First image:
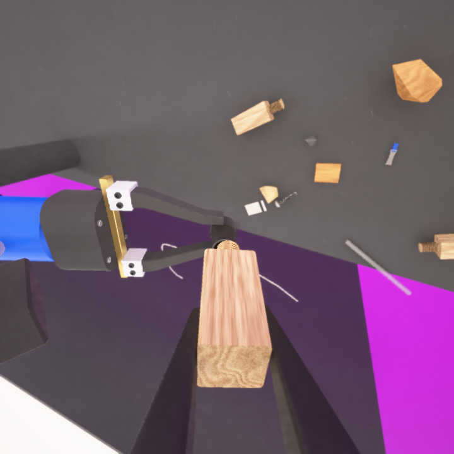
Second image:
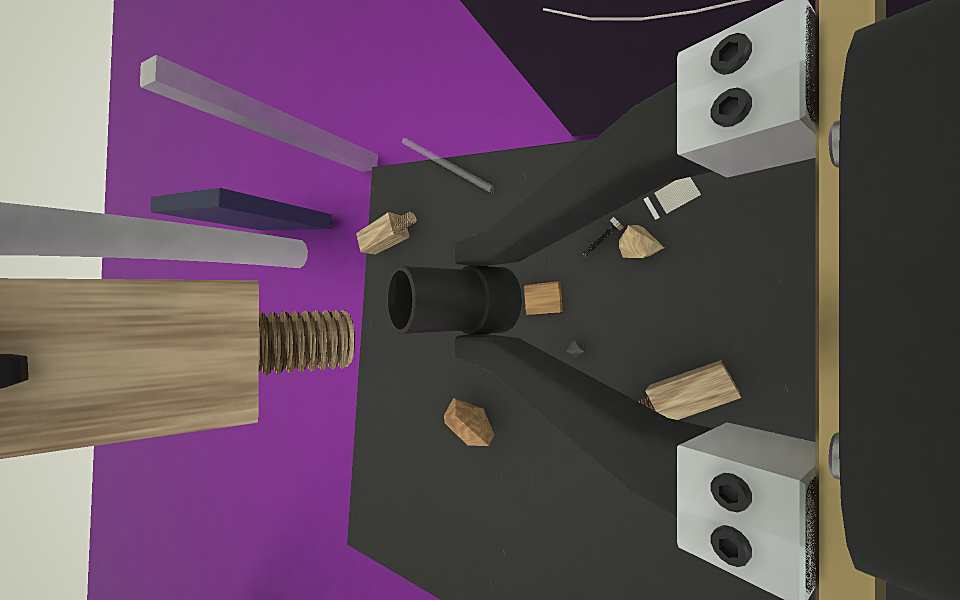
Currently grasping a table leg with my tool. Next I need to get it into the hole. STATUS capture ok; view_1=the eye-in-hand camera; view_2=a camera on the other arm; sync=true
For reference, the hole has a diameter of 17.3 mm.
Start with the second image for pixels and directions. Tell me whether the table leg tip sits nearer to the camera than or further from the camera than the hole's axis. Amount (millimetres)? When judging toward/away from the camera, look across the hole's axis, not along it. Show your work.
The second image: tip at [346, 338], hole at [399, 299]
The first image: tip at [227, 249], hole at [224, 250]
Let g be the gap along the axis, d the offset away from the second image's camera, and s the offset downward in the second image
s ≈ 10.5 mm
In the second image it looks 14.2 mm out along the axis: 0.92 g + 0.4 d - 0.02 s = 14.2
In the first image it looks 2.4 mm across the axis (right is positive): 1.0 d + 0.03 s = 2.4
Solving: g = 14.8 mm, d = 2.1 mm
So: further, 2.1 mm
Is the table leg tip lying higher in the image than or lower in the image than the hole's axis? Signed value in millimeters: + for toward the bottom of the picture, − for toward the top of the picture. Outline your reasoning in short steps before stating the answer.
Tip at [346, 338], hole at [399, 299]
Gap along the axis ≈ 14.8 mm
Pushed straight in, it lands at [397, 335]
Its miss has a component of 35.8 px toward the bottom of the picture
Scale that way ≈ 3.41 px/mm
Offset = 35.8 / 3.41 = 10.5 mm
So: +10.5
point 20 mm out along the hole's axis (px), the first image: [225, 266]
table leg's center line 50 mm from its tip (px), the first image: [229, 303]
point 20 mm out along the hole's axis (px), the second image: [327, 299]
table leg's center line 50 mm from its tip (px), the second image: [89, 353]
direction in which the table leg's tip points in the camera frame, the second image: [0.80, 0.00, 0.60]
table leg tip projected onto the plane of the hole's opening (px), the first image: [226, 238]
